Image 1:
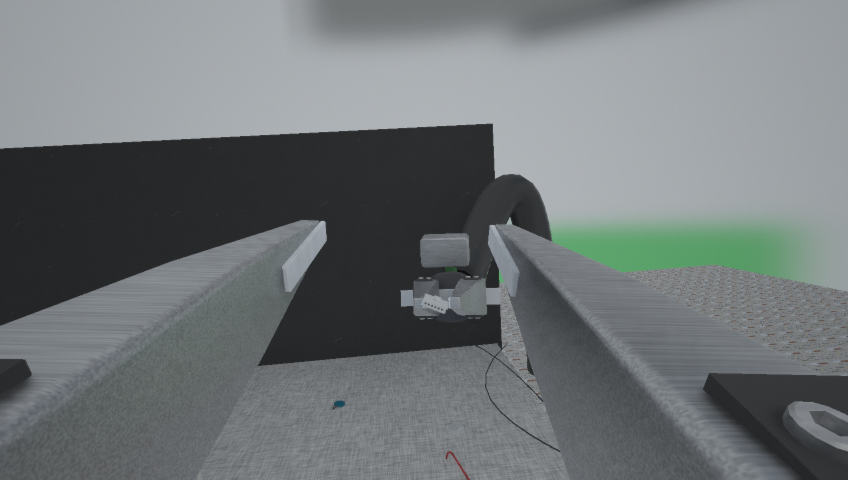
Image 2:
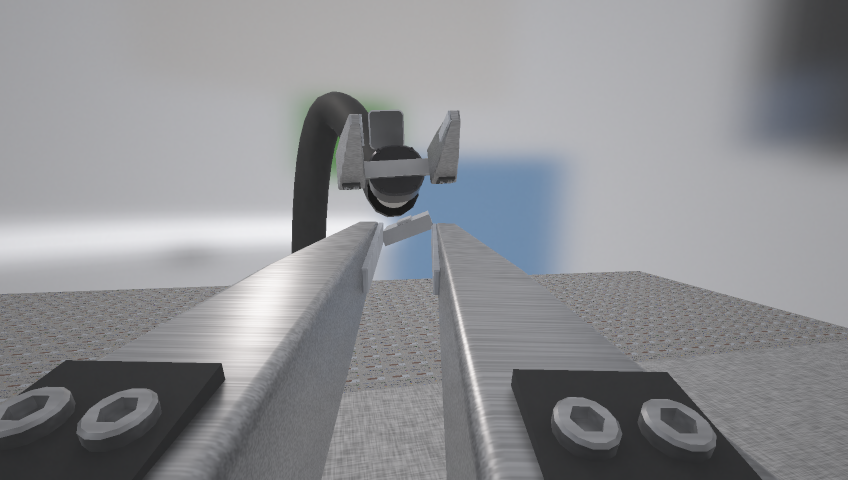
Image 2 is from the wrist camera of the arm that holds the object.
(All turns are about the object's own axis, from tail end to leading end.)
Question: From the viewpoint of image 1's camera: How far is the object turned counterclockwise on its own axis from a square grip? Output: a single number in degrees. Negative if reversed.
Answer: -22.3

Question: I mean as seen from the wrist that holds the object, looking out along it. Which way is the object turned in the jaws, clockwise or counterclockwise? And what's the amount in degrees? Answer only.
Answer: Counterclockwise, 22.3°

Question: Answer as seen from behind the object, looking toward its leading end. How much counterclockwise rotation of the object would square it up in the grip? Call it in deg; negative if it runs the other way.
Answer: -22.3

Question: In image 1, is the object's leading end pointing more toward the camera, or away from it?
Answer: Toward
